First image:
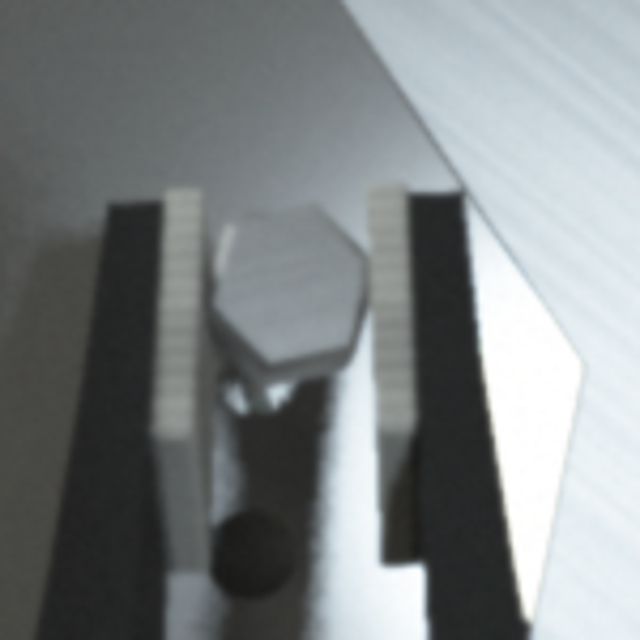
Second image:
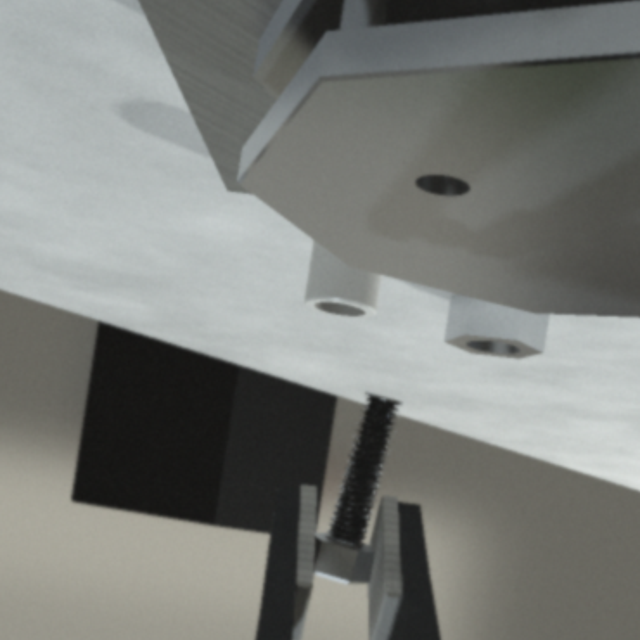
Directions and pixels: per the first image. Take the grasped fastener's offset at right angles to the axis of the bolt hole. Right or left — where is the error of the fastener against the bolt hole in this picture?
Right
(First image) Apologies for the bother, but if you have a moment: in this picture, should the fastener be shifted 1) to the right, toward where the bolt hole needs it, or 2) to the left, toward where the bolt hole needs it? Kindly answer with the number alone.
2
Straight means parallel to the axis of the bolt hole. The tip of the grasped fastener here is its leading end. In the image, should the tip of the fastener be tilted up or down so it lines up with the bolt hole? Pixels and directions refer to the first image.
up
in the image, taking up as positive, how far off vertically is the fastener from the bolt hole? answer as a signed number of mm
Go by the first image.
+14 mm
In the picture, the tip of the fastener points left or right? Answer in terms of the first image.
left
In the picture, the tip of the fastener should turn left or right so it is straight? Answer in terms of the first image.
right
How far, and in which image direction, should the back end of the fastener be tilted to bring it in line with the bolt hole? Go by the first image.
5° to the left
